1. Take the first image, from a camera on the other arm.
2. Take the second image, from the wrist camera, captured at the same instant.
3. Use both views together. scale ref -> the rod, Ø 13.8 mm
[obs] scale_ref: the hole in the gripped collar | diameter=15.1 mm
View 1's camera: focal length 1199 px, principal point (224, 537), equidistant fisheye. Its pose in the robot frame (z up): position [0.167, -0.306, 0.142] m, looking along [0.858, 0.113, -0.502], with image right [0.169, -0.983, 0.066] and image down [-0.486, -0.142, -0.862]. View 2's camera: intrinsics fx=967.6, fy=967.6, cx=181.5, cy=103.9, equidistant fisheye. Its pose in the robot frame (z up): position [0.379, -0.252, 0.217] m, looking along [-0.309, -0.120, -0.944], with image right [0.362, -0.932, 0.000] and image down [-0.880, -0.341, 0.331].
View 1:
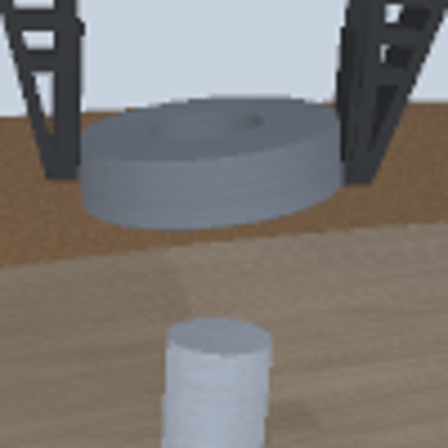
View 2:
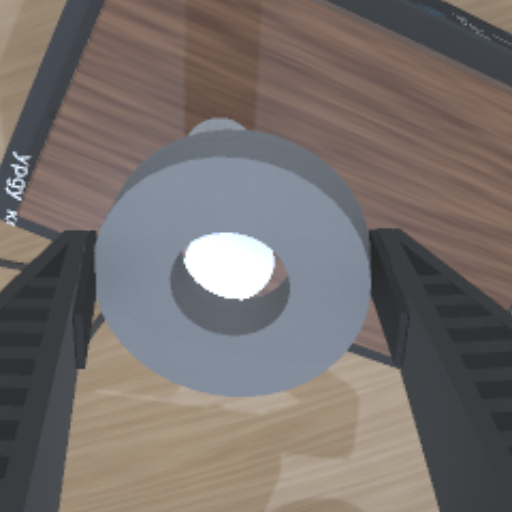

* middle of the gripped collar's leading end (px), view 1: (212, 188)
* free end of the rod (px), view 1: (219, 335)
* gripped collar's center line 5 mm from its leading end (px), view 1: (209, 153)
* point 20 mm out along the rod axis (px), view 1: (230, 189)
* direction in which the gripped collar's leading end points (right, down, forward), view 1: [0.09, 0.83, 0.55]
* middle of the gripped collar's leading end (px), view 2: (237, 251)
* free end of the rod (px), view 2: (229, 263)
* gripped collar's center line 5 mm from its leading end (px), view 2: (233, 269)
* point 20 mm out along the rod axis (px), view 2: (235, 333)
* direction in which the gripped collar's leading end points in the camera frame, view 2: [0.16, -0.35, 0.92]
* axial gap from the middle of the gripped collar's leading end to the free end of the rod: 17.3 mm
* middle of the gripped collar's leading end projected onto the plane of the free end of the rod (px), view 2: (231, 196)
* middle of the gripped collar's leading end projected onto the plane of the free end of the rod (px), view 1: (204, 307)

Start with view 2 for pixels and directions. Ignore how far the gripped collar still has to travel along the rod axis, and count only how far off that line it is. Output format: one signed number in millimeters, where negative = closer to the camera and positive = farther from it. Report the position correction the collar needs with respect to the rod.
11.2

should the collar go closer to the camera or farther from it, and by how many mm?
farther from the camera, 11.2 mm

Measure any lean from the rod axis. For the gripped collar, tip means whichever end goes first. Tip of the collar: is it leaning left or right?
Right.

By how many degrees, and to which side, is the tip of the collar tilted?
9° to the right
